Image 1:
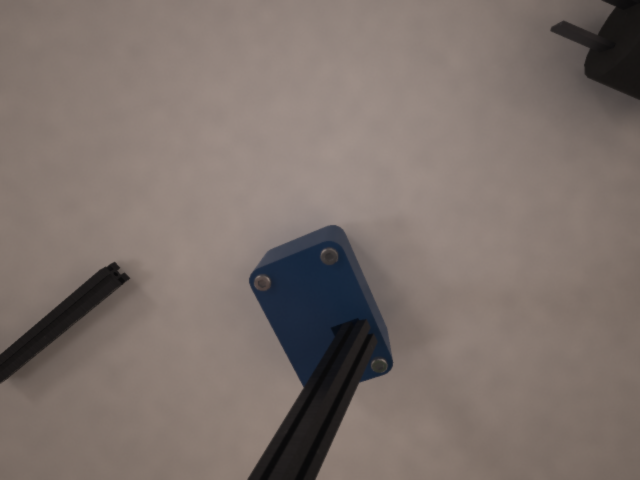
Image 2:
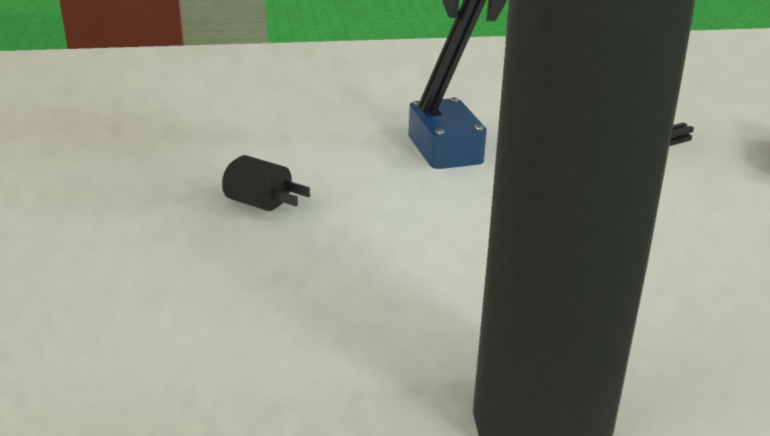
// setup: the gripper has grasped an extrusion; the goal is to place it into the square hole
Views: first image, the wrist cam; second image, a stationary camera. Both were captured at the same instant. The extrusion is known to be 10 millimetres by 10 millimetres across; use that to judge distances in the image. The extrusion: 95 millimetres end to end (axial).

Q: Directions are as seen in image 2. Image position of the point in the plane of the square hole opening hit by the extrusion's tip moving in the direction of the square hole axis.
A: x=426, y=113
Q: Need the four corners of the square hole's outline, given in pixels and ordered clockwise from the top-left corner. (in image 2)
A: x=421, y=110, x=437, y=108, x=442, y=115, x=426, y=116
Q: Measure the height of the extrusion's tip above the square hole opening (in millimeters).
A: 2
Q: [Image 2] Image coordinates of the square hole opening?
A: x=432, y=112
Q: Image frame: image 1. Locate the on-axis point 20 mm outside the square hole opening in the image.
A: x=349, y=367
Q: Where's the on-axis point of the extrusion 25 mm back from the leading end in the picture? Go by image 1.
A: x=334, y=380
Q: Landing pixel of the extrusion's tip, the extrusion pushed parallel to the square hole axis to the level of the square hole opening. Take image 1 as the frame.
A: x=360, y=328
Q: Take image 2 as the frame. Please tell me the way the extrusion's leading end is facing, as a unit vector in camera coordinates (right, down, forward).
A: [-0.37, 0.85, 0.38]
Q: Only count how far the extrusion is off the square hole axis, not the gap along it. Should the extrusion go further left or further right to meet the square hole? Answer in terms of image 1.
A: left
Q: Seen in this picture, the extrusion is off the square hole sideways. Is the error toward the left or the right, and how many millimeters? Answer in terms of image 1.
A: Toward the right, 4 mm
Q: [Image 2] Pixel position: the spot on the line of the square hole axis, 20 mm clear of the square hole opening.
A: x=433, y=84
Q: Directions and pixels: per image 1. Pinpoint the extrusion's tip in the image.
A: x=360, y=332
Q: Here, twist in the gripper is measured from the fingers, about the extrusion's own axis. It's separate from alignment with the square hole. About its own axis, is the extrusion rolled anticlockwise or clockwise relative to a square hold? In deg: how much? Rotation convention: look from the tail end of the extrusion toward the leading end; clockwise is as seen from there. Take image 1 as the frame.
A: 27 deg anticlockwise
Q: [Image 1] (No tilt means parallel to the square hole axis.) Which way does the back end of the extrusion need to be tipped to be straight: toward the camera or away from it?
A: The back end needs to be tipped toward the camera.
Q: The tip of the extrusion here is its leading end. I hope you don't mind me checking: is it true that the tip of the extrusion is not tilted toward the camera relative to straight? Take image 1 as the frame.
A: No
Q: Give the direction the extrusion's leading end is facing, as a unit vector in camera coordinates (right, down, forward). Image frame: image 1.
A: [0.41, -0.40, 0.82]
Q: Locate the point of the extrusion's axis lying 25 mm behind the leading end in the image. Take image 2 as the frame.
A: x=441, y=76
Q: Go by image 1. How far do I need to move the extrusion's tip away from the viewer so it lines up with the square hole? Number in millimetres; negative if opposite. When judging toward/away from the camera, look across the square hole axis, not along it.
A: 3
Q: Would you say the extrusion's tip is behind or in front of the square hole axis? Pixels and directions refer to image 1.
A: in front
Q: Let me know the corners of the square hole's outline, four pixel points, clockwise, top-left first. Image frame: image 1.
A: x=330, y=327, x=358, y=317, x=369, y=342, x=342, y=351
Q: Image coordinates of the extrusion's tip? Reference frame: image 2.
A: x=426, y=110
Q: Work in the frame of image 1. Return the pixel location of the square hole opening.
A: x=350, y=335
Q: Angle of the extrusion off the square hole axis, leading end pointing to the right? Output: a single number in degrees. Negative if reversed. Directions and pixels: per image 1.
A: 20
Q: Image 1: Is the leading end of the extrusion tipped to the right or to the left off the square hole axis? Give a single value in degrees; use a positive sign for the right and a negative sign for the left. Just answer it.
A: 20
